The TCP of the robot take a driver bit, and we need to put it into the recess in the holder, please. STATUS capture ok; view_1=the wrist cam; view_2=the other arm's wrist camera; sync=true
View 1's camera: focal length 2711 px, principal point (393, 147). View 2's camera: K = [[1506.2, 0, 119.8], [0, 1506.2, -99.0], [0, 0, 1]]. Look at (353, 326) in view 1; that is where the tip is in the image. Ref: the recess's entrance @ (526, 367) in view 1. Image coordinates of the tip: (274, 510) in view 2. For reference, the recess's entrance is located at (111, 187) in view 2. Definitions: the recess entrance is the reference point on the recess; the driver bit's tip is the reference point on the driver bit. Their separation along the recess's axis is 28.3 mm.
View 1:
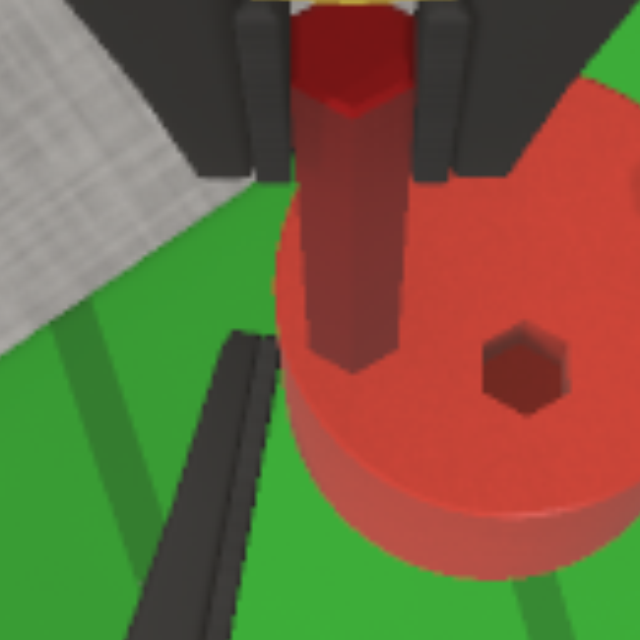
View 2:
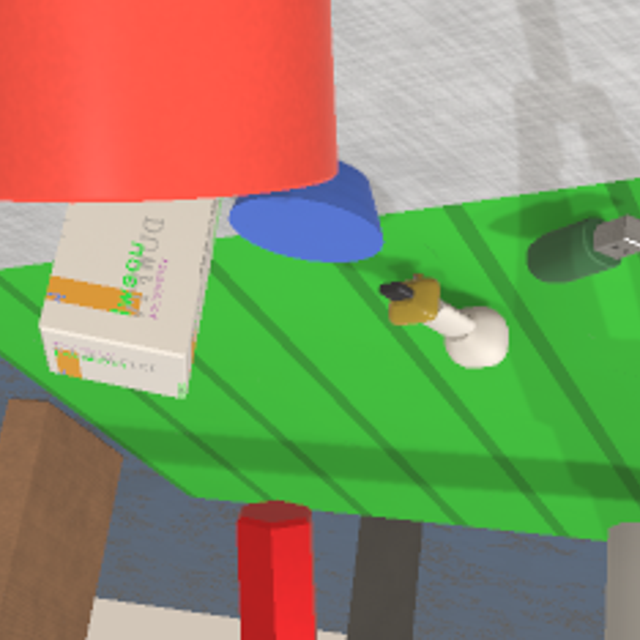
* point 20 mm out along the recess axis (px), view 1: (542, 311)
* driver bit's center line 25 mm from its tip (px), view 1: (353, 235)
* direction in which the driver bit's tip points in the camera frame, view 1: [-0.01, 0.29, 0.96]
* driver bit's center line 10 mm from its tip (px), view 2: (279, 627)
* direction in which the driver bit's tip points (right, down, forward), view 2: [-0.03, -1.00, 0.09]
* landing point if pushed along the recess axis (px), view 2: (260, 189)
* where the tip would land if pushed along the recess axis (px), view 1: (353, 405)

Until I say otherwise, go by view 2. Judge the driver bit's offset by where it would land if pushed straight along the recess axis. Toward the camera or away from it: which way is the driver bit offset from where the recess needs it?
Toward

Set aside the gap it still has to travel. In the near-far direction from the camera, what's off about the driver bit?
It's too near the camera.

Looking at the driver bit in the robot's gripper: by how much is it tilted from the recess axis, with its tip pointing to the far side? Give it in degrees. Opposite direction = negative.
0

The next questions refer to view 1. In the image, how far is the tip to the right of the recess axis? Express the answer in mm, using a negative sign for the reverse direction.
-14.4
